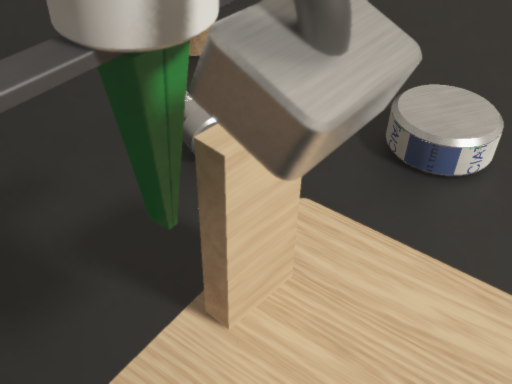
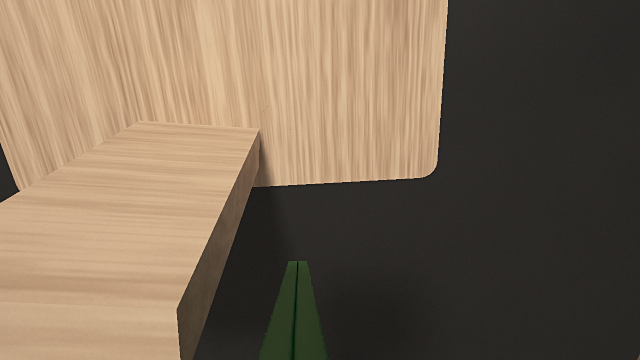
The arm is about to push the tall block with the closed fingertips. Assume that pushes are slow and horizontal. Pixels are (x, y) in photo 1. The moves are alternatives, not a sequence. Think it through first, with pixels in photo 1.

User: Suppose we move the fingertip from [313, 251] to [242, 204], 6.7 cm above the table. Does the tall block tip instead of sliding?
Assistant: Center of mass: [251, 218]
The push is 6.7 cm up, and the edge of the base is 1.0 cm past the center of mass.
Tipping takes table friction over about 0.1, and most tables have more.
Answer: Yes

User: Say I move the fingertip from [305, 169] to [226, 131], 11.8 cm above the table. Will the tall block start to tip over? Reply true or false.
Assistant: Center of mass: [251, 218]
The push is 11.8 cm up, and the edge of the base is 1.0 cm past the center of mass.
Tipping takes table friction over about 0.1, and most tables have more.
Answer: true
